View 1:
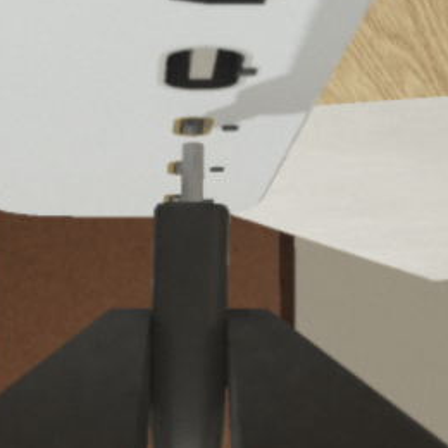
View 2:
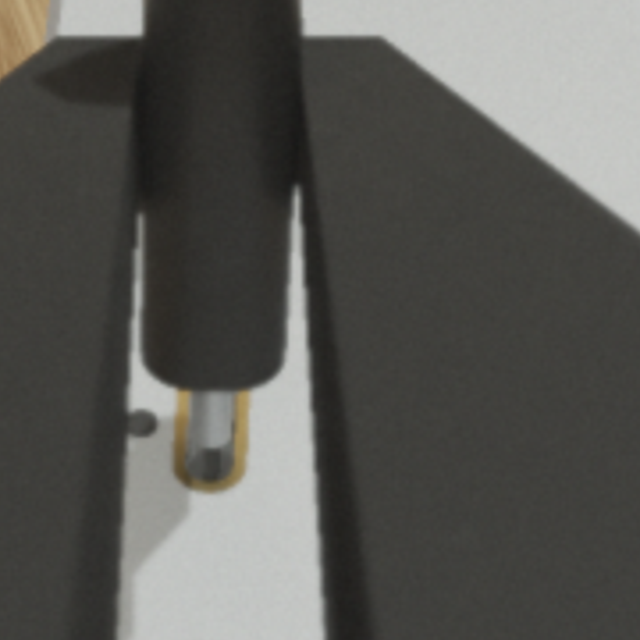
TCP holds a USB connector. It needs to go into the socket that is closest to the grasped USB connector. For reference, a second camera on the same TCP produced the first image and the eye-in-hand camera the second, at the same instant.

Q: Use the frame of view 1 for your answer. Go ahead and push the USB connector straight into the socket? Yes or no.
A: No. Twist the USB connector 2.3° clockwise, as seen from its back end. Then guide it straight in.

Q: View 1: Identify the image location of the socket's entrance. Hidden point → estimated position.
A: [192, 126]

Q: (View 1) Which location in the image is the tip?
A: [193, 148]

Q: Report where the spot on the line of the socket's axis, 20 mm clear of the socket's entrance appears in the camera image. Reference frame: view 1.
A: [193, 301]

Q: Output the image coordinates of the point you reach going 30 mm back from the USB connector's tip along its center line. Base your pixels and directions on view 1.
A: [187, 411]

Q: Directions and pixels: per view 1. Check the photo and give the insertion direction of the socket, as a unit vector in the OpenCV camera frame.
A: [0.00, -1.00, 0.07]

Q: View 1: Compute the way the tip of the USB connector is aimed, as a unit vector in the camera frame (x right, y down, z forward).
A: [0.02, -1.00, 0.04]

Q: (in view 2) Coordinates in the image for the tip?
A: [210, 399]

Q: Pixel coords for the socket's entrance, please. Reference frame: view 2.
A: [211, 427]

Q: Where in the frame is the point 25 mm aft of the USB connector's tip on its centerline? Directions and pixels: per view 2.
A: [219, 83]

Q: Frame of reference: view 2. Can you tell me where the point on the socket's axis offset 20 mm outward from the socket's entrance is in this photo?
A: [210, 191]

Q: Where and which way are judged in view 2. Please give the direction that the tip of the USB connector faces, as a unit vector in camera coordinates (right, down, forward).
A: [-0.02, 0.76, 0.65]

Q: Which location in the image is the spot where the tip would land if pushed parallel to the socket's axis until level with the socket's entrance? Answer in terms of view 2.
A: [210, 426]

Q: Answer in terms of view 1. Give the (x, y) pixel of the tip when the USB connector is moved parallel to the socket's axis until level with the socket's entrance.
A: [193, 126]
